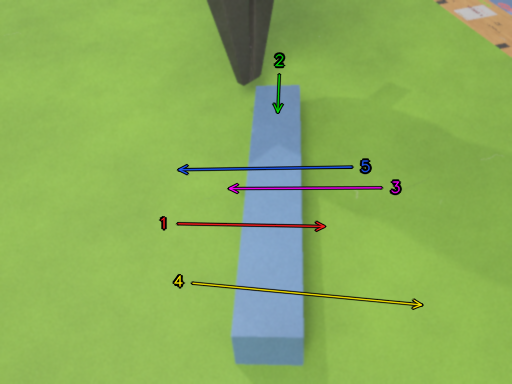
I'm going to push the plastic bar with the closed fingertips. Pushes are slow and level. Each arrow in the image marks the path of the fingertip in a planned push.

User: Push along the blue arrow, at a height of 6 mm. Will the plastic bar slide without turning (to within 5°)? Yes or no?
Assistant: No
